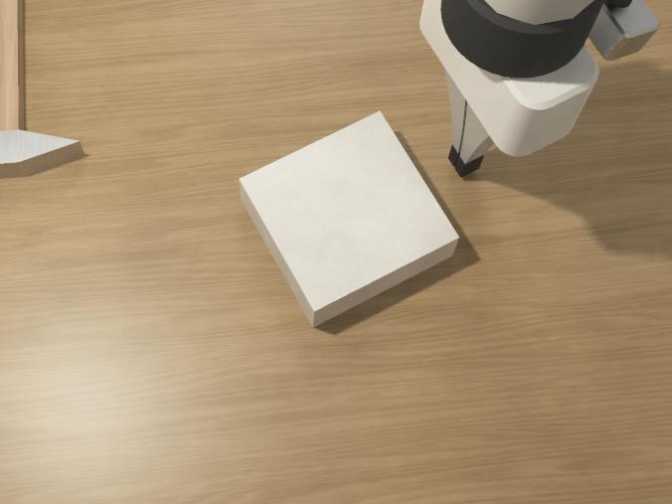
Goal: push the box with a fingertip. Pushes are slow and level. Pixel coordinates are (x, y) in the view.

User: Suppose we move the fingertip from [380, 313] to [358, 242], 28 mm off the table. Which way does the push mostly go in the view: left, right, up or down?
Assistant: up

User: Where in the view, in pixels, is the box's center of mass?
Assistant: [346, 218]

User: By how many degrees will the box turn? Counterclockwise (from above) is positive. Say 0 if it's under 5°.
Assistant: 0
